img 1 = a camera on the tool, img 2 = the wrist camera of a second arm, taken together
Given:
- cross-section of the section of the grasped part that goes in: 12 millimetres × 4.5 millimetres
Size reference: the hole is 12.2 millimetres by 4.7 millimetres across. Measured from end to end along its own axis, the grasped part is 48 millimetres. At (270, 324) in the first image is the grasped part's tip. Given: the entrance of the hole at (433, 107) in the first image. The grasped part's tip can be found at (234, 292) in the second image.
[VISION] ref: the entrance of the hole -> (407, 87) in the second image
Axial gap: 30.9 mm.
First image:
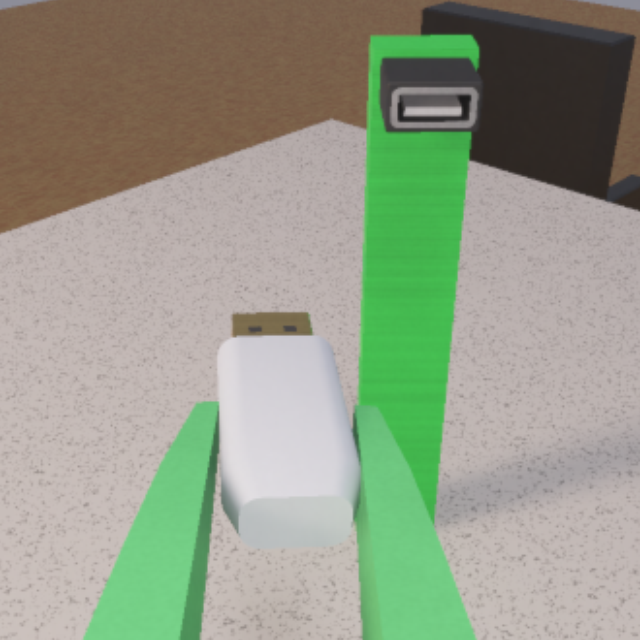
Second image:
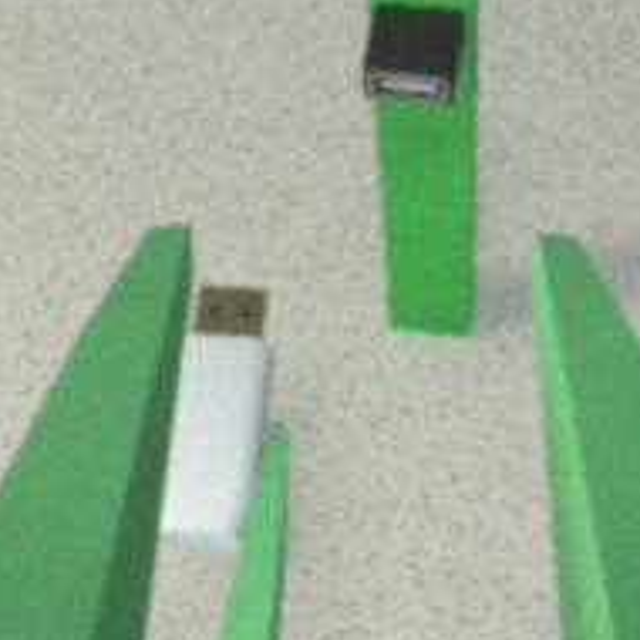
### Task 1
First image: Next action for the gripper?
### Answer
Swing the grasped part's back end 5 deg to the left, pivoting on its leading end. Move the grasped part 30.4 mm to the right and 20.5 mm toward the viewer. Then slide it straight in.

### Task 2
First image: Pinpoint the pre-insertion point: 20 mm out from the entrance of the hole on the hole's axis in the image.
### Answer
(448, 149)

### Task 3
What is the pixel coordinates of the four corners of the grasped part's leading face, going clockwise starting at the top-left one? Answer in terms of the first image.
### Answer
(231, 312), (308, 311), (307, 336), (232, 337)

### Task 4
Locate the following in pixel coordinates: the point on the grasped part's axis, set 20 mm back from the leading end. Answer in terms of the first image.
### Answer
(278, 391)

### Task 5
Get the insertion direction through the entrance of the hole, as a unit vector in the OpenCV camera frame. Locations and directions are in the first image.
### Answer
[0.01, -0.55, 0.83]

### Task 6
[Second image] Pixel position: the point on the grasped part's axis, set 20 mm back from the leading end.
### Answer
(220, 389)

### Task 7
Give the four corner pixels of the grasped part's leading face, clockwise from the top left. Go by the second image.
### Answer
(200, 283), (267, 287), (268, 301), (202, 297)

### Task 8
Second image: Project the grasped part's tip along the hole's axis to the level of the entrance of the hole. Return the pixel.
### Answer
(267, 155)

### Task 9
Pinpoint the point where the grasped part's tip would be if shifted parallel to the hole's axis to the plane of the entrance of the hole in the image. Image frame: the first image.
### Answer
(274, 240)

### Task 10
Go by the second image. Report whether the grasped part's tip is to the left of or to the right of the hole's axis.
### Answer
Left

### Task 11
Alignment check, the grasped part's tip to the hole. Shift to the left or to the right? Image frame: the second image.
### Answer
Right
